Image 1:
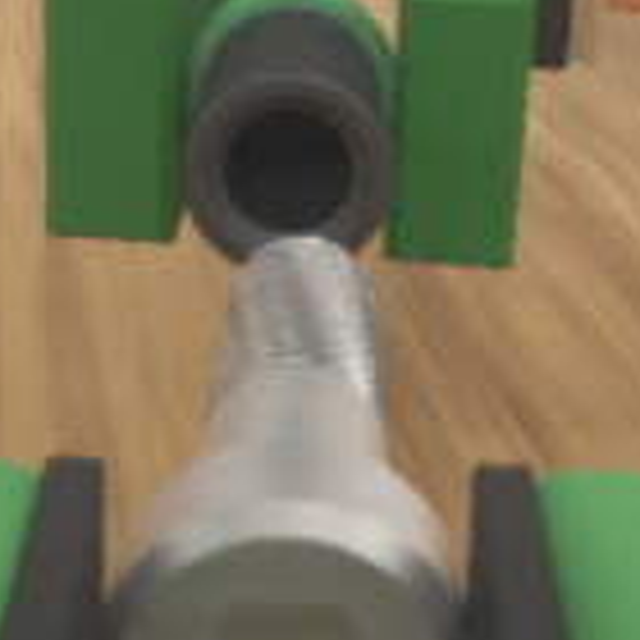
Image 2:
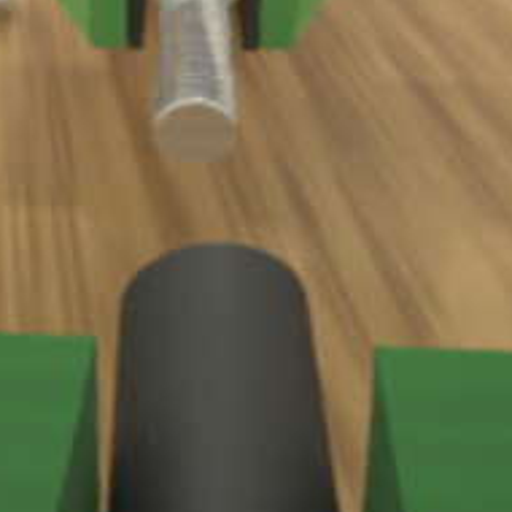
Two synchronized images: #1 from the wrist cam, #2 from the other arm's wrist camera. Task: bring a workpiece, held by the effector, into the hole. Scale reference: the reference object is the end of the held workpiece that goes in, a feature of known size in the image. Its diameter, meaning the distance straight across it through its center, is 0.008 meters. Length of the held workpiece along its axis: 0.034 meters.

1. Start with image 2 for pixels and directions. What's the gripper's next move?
Move the workpiece 1 mm right and 1 mm to the near side. Then guide it straight in.
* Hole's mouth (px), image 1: [287, 178]
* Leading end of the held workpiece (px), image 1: [302, 306]
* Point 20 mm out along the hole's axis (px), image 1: [283, 295]
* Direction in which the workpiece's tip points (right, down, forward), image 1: [0.00, -0.13, 0.99]
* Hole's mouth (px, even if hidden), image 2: [213, 307]
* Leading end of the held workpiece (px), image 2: [195, 134]
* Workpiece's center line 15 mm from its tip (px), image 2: [195, 39]
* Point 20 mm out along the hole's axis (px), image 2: [206, 126]
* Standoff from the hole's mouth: 20 mm
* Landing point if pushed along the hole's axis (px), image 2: [200, 313]
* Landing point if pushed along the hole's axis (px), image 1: [303, 188]
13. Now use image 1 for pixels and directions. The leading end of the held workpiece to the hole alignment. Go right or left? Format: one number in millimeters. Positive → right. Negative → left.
-1
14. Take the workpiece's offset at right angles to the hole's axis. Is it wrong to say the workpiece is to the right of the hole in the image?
No
